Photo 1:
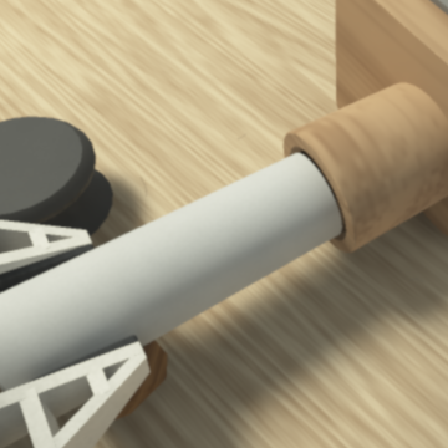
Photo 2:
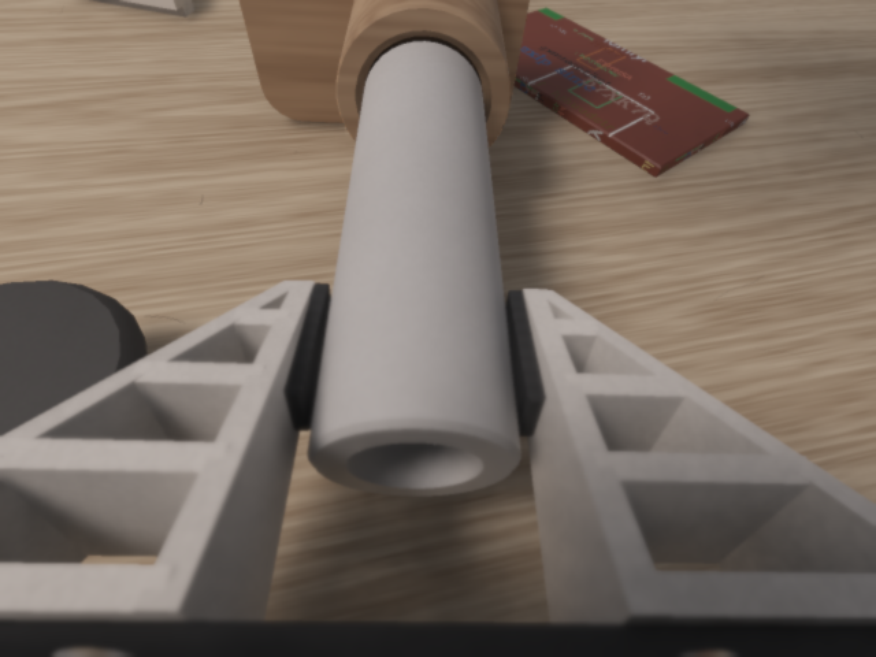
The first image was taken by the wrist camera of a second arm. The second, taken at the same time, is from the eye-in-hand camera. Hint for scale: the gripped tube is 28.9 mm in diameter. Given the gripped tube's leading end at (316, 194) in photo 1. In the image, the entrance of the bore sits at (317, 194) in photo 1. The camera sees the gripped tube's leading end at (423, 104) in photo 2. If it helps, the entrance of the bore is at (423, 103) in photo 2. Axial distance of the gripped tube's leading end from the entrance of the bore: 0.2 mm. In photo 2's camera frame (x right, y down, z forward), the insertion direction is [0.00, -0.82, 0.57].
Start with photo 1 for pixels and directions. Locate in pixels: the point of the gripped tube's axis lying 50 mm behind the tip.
(162, 275)
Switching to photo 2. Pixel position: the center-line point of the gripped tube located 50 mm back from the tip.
(419, 254)
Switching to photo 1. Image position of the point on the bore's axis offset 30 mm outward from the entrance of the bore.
(229, 240)
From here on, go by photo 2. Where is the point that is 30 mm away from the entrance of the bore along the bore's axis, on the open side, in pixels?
(421, 183)
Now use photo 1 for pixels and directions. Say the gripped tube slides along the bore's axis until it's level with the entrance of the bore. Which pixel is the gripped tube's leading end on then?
(317, 194)
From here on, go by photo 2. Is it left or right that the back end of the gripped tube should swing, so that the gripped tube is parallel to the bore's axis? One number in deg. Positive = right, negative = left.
-0.3
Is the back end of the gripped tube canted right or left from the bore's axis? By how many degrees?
Right, 0.3 deg
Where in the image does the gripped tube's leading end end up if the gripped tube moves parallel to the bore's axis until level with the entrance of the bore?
(423, 103)
